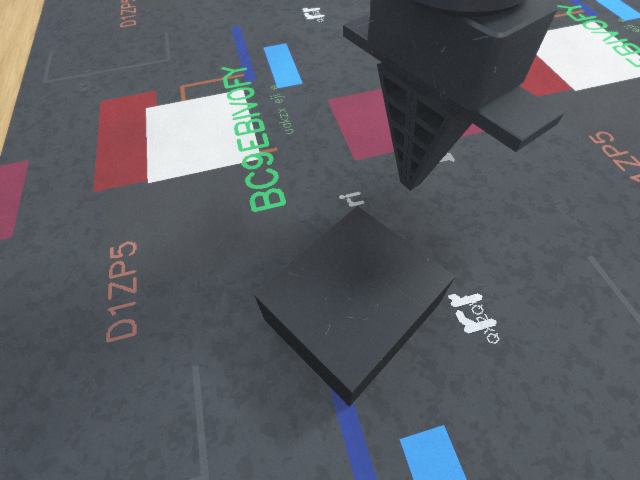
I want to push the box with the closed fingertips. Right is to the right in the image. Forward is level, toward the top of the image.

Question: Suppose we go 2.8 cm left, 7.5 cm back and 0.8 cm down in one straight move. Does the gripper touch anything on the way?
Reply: Yes.
